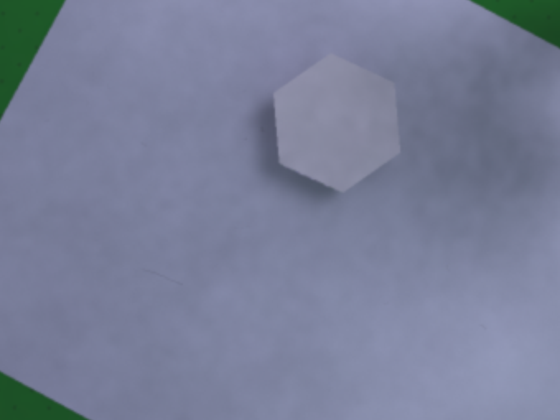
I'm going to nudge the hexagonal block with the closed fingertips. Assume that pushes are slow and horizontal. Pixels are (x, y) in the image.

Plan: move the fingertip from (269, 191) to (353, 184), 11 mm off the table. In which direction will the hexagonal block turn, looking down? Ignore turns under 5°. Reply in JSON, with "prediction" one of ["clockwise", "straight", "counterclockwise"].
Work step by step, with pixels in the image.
In the image, it goes mostly right.
The center of mass is at (335, 124).
The push's line passes below the center of mass.
Pushing right, below the center of mass, turns it counterclockwise.
Answer: {"prediction": "counterclockwise"}
